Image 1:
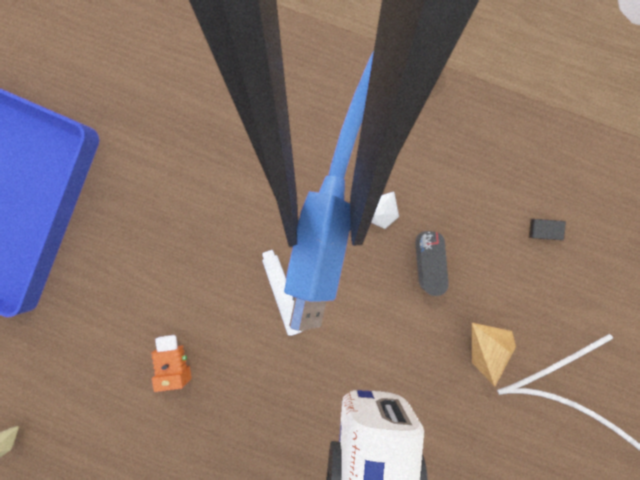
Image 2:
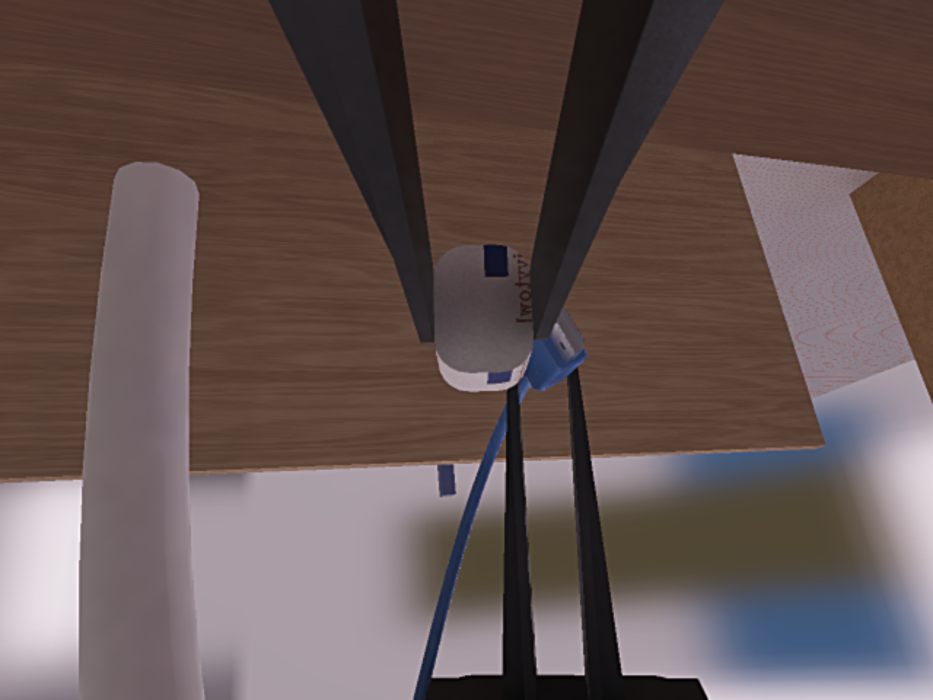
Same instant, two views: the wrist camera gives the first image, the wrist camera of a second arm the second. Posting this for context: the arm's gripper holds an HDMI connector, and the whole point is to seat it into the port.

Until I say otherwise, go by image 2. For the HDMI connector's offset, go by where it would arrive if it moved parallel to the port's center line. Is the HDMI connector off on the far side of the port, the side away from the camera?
Yes
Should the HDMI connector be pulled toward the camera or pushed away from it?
pulled
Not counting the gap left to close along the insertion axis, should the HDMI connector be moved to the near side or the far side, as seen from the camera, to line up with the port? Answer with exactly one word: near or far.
near
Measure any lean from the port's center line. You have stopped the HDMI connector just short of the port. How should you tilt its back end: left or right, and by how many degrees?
Right, 7°
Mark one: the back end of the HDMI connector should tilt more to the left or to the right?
right
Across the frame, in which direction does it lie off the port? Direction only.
right
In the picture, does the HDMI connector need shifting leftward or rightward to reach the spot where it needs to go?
It needs shifting leftward.
